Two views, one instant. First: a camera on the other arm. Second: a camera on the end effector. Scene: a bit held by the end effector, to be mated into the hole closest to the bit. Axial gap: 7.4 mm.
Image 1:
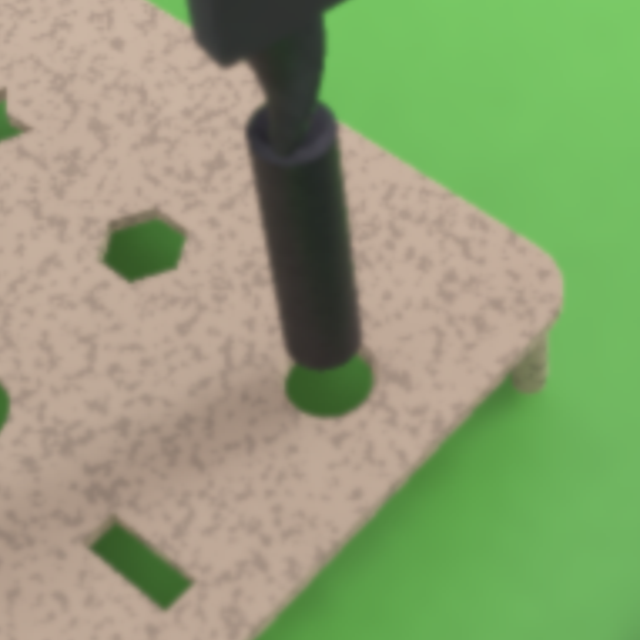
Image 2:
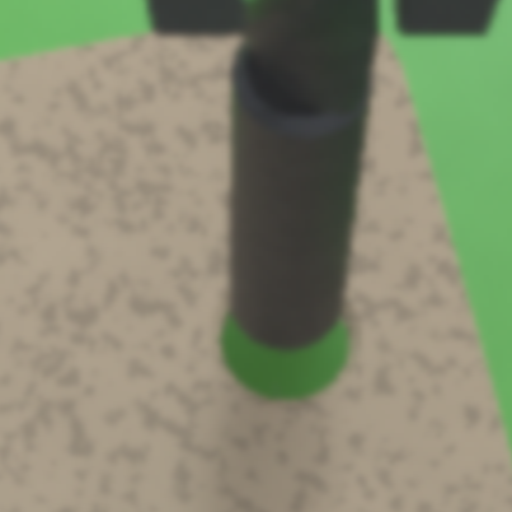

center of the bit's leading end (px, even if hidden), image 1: (323, 341)
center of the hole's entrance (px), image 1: (327, 375)
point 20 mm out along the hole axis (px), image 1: (314, 285)
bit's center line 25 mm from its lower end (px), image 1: (305, 219)
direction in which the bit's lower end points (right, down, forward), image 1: [0.05, 0.59, 0.81]
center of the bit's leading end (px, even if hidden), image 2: (286, 301)
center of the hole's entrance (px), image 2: (285, 336)
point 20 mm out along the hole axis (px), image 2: (293, 243)
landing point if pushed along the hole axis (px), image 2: (283, 333)
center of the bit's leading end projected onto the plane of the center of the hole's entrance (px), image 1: (328, 373)
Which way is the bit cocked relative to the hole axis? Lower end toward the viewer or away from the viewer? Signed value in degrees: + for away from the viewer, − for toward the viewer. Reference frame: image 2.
0.0
